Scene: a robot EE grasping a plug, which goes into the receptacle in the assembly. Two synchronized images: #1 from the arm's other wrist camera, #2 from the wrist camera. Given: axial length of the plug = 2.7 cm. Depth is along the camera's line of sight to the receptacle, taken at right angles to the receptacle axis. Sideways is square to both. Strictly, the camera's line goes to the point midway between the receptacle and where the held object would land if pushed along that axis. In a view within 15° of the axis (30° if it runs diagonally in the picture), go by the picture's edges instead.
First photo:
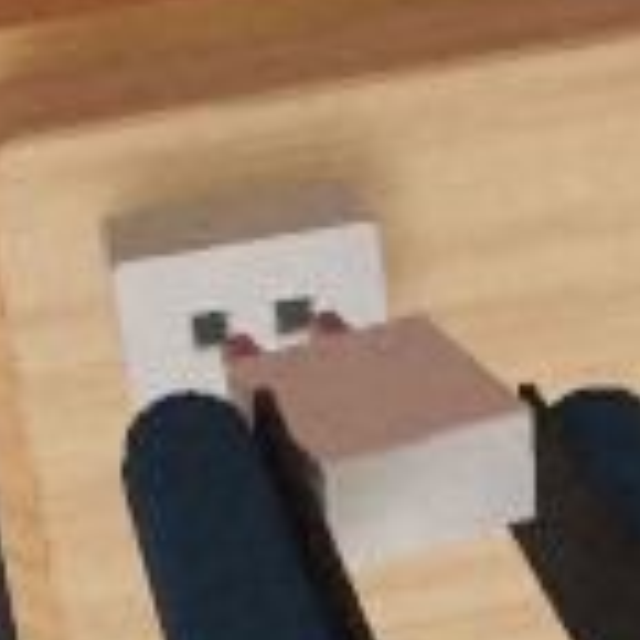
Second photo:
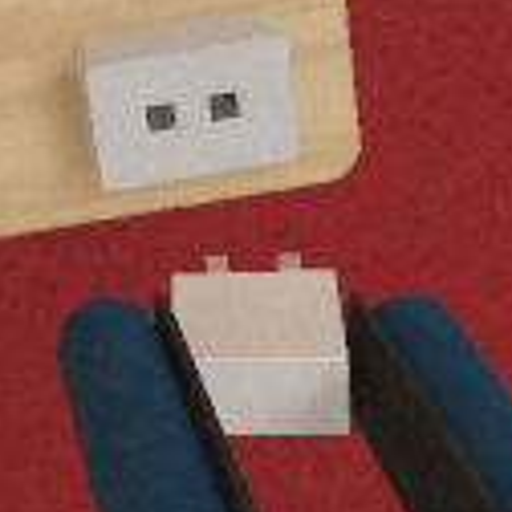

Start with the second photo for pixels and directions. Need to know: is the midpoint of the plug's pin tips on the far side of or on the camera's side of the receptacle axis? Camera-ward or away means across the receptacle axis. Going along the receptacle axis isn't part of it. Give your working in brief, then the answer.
The second photo: tip at [253, 264], receptacle at [193, 114]
The first photo: tip at [277, 337], receptacle at [254, 324]
Let g be the gap along the axis, d the offset away from the second photo's camera, and s the offset to the right in the second photo
s ≈ -2.4 mm
In the second photo it looks 18.2 mm out along the axis: 0.43 g + 0.9 d + 0.01 s = 18.2
In the first photo it looks 1.7 mm out along the axis: 0.49 g - 0.87 d + 0.09 s = 1.7
Solving: g = 21.6 mm, d = 9.9 mm
Answer: Far side
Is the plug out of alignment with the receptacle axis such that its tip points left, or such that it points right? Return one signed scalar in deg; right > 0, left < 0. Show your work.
Tip at [253, 264]
20 mm back along its center line: [259, 360]
If it were straight, that would be at [302, 355]
The difference has a component of 40.2 px left
At about 9.73 px/mm, that's 40.2 / 9.73 = 4.1 mm
Its tail end leans asin(4.1 / 20) = 12° that way, so its tip points right
Answer: 12
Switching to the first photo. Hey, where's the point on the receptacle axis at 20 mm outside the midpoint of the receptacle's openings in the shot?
[300, 431]
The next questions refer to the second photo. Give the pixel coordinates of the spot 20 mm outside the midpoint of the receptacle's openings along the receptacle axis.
[231, 181]
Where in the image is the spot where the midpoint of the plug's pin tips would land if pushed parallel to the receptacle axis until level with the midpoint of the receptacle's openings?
[210, 185]
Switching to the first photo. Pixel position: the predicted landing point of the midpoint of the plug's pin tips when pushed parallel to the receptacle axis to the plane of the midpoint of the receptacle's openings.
[230, 229]
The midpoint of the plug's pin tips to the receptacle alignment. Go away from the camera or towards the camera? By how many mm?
Away, 10.1 mm
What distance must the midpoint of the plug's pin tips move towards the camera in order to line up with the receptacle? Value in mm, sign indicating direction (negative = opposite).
-10.1
